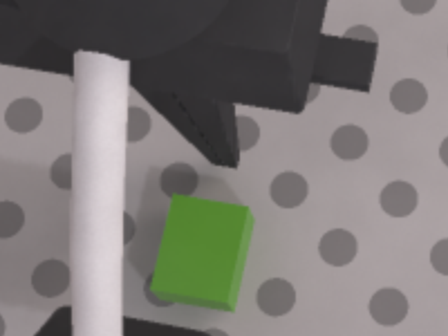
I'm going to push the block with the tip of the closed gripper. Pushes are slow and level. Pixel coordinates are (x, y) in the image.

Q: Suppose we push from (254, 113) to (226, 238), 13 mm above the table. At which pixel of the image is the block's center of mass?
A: (203, 253)

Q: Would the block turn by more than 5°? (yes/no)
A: yes
